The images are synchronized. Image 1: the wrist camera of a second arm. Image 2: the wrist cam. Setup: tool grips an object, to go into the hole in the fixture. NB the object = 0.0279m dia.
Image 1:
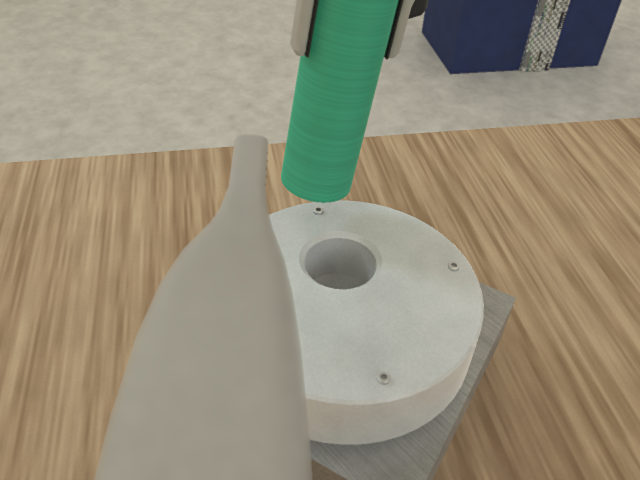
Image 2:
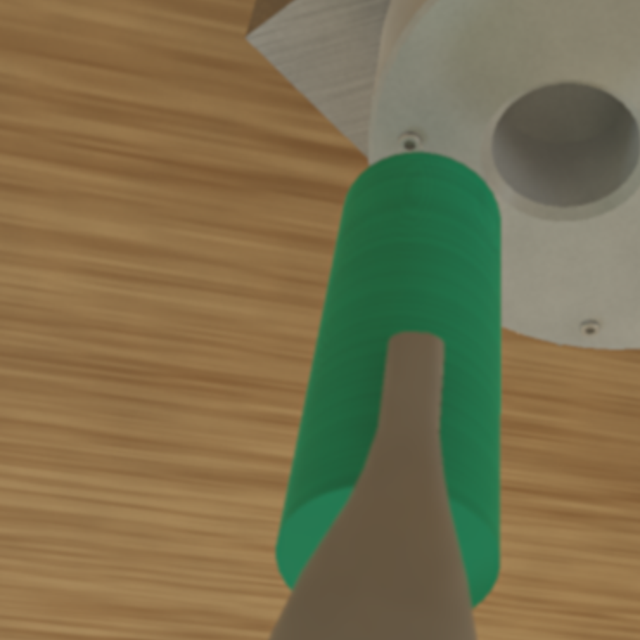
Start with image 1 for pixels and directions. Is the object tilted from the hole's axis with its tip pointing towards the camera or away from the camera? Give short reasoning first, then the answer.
If it were straight, the object would be seen about 53° from end-on
It's seen about 56° from end-on
Its tail end leans 56 - 53 = 3° away from the camera, so its tip points towards the camera
=> Towards
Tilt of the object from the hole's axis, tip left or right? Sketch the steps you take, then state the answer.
Tip at (316, 181)
50 mm back along its center line: (340, 62)
If it were straight, that would be at (320, 63)
The difference has a component of 19.7 px right
At about 2.94 px/mm, that's 19.7 / 2.94 = 6.7 mm
Its tail end leans asin(6.7 / 50) = 8° that way, so its tip points left
=> Left
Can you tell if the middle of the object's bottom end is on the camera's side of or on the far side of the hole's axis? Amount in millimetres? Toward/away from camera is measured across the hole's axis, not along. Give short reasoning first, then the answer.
Image 1: tip at (316, 181), hole at (340, 258)
Image 2: tip at (422, 223), hole at (566, 155)
Let g be the gap along the axis, d the offset away from image 1's camera, and s the offset to the right in image 1
s ≈ -11.4 mm
In image 1 it looks 29.7 mm out along the axis: 0.72 g + 0.7 d + 0.02 s = 29.7
In image 2 it looks 10.4 mm out along the axis: 0.6 g - 0.39 d - 0.69 s = 10.4
Solving: g = 19.2 mm, d = 23.0 mm
=> 23.0 mm to the far side
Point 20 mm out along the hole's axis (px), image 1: (343, 219)
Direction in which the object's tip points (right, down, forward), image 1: [-0.17, 0.75, 0.63]
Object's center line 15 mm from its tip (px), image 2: (417, 272)
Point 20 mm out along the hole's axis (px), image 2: (569, 225)
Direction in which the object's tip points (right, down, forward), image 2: [-0.02, -0.68, 0.73]
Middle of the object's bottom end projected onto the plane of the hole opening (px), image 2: (428, 154)
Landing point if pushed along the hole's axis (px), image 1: (314, 218)
